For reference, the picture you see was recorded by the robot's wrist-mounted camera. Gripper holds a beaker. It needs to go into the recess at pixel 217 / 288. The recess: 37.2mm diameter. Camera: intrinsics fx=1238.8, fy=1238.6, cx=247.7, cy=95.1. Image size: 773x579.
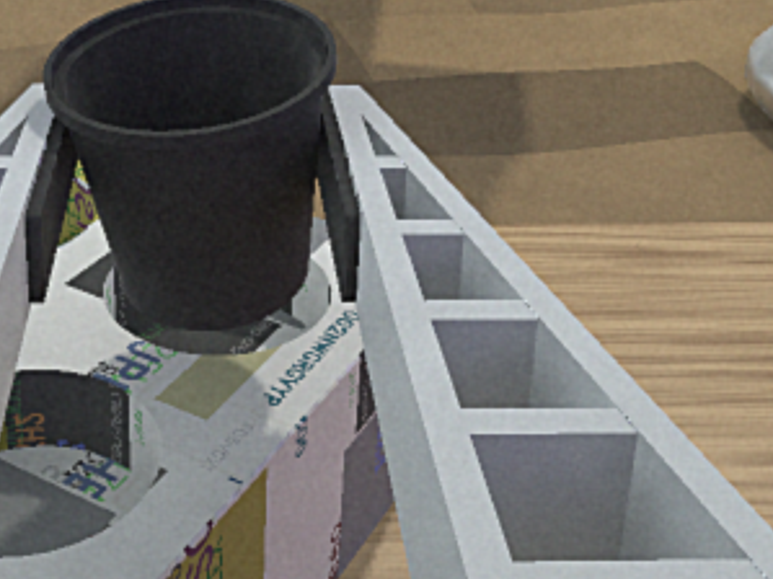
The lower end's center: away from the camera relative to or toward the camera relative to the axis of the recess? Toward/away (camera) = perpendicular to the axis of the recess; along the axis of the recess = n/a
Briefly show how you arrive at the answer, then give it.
Lower end at (215, 267), recess at (217, 288)
Gap along the axis ≈ 14.8 mm
Pushed straight in, it lands at (215, 352)
Its miss has a component of 64.1 px toward the camera
Scale that way ≈ 3.63 px/mm
Offset = 64.1 / 3.63 = 17.7 mm
So: toward

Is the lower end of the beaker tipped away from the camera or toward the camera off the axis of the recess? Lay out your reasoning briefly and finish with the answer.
Lower end at (215, 267)
30 mm back along its center line: (193, 90)
If it were straight, that would be at (216, 78)
The difference has a component of 10.3 px toward the camera
At about 2.94 px/mm, that's 10.3 / 2.94 = 3.5 mm
Its rear end leans asin(3.5 / 30) = 7° that way, so its lower end points away from the camera
So: away

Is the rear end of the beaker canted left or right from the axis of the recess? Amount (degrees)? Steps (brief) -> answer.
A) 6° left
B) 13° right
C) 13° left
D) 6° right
Lower end at (215, 267)
30 mm back along its center line: (193, 90)
If it were straight, that would be at (216, 78)
The difference has a component of 22.9 px left
At about 7.45 px/mm, that's 22.9 / 7.45 = 3.1 mm
Its rear end leans asin(3.1 / 30) = 6° that way, so its lower end points right
So: A
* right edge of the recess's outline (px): (331, 288)
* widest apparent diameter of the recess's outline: 228 px
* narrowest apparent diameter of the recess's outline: 124 px
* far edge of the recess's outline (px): (217, 230)
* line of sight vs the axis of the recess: 57°
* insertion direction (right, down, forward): [-0.02, 0.91, 0.40]
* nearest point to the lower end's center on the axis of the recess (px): (218, 208)
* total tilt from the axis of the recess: 9°
